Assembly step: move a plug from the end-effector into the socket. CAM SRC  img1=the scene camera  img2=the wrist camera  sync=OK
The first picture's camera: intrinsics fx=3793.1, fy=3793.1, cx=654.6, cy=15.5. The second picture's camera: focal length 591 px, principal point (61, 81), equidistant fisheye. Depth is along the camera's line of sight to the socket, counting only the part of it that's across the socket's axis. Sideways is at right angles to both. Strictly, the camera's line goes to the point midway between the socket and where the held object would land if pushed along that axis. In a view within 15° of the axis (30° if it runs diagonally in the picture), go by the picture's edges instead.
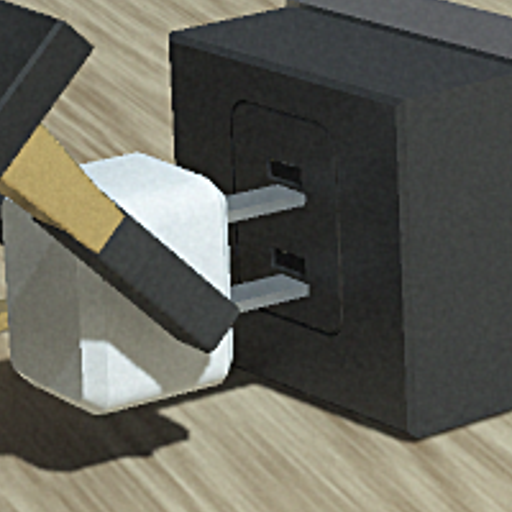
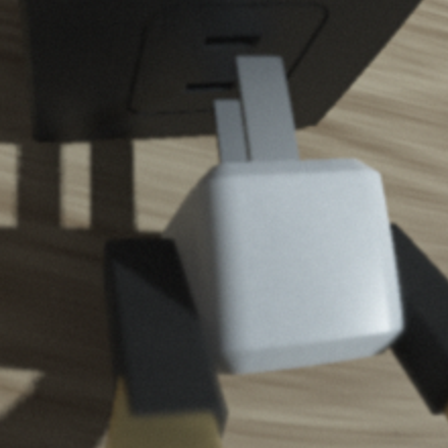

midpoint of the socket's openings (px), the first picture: (286, 217)
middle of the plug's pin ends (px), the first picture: (295, 239)
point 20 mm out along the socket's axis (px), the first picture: (164, 249)
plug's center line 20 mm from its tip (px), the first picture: (169, 269)
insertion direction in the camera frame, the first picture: [0.74, -0.18, 0.65]
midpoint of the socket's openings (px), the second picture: (219, 66)
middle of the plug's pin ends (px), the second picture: (244, 80)
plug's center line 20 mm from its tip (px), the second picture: (263, 218)
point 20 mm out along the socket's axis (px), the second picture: (245, 206)
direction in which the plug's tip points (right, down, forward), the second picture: [0.00, -0.88, 0.47]
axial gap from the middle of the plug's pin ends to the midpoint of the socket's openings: 1.4 mm
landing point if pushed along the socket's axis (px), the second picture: (242, 71)
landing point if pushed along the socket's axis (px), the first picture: (303, 237)
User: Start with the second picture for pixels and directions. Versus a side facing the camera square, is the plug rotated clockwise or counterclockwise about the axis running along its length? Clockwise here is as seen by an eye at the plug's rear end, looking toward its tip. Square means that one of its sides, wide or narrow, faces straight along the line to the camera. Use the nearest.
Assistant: clockwise
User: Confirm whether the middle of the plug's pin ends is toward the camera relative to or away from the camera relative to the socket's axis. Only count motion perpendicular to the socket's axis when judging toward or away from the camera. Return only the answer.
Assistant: away
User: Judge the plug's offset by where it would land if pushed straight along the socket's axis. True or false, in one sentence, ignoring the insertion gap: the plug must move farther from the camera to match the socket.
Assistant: False, it must not move farther from the camera.
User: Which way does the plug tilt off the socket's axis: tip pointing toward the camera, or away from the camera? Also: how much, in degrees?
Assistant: 1° away
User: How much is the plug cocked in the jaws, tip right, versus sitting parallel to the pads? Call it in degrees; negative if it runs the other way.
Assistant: 0
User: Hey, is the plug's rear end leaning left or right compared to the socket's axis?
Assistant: left
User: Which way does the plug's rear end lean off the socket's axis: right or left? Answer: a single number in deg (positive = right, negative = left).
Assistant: -3
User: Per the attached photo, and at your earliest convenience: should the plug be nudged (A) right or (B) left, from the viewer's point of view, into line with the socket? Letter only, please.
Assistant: B
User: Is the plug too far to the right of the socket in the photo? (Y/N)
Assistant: Y
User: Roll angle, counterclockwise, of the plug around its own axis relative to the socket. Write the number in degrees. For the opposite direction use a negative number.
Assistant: 0
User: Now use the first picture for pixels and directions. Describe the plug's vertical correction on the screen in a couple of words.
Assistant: Move it up
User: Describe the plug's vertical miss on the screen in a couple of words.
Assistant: Too far down
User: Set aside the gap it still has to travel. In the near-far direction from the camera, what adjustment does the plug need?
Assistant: Move it farther from the camera.
